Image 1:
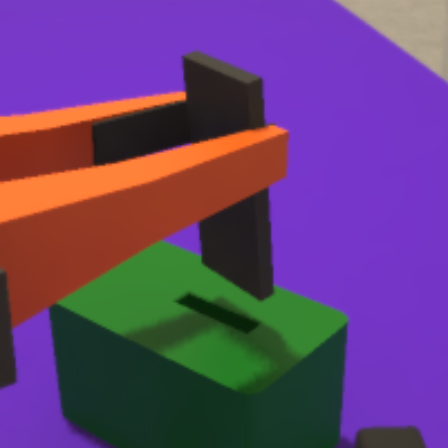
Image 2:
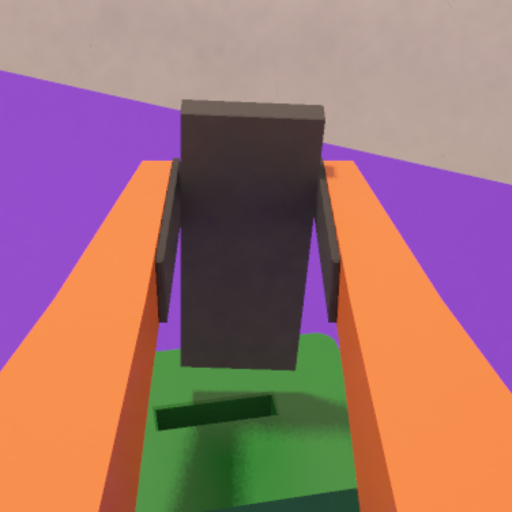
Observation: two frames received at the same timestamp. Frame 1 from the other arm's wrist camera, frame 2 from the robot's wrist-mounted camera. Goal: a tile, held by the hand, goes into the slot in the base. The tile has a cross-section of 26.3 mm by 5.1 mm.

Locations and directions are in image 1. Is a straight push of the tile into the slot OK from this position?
No. Tilt the tile's upper end 3 degrees to the right and 5 degrees further from the camera, pivoting on its tip. Roll it 11 degrees anticlockwise, as seen from its upper end. Move the tile 6.1 mm to the left and 1.3 mm further from the camera. Then push it straight in.
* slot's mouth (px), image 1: (217,311)
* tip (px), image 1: (237,279)
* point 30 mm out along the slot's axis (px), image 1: (215,223)
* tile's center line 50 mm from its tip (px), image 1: (225,127)
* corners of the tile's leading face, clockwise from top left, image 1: (202,264), (215,257), (274,294), (260,302)
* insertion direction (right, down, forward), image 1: [0.02, 0.88, 0.47]
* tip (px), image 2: (238,361)
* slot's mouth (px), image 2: (216,410)
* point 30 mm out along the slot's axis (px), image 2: (216,310)
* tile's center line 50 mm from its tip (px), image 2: (248,187)
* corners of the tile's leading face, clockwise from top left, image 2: (181,350), (294,354), (295,371), (180,367)
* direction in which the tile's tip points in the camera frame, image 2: [-0.05, 0.80, 0.60]
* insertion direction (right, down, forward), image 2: [-0.02, 0.86, 0.51]
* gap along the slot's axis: 12.0 mm
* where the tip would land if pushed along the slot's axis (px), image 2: (237,398)
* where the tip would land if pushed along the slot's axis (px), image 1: (237,313)

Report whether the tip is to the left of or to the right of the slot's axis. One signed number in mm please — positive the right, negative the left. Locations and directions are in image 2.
5.0

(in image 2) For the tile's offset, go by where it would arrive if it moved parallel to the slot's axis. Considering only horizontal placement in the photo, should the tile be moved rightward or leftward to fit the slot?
It should be moved leftward.
